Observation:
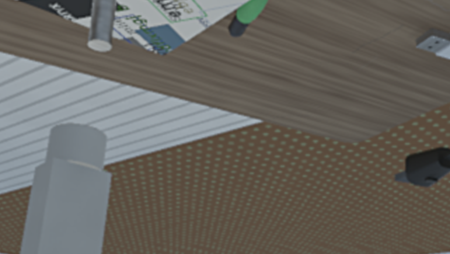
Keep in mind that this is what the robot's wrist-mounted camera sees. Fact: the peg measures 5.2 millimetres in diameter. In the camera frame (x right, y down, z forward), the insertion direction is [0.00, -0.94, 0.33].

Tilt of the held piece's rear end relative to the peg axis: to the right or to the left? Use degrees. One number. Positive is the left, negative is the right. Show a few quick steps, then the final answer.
Leading end at [79, 133]
20 mm back along its center line: [65, 226]
If it were straight, that would be at [68, 226]
The difference has a component of 3.0 px to the left
At about 5.31 px/mm, that's 3.0 / 5.31 = 0.6 mm
Its rear end leans asin(0.6 / 20) = 2° that way, so its leading end points to the right
Answer: 2

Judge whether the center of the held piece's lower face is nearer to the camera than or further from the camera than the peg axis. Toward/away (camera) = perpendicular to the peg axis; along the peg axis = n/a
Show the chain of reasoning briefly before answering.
Leading end at [79, 133], peg at [99, 45]
Gap along the axis ≈ 23.2 mm
Pushed straight on, it lands at [91, 35]
Its miss has a component of 8.3 px nearer to the camera
Scale that way ≈ 2.12 px/mm
Offset = 8.3 / 2.12 = 3.9 mm
Answer: Nearer
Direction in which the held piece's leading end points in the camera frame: [0.02, -0.94, 0.35]
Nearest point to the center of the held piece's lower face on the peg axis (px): [88, 141]
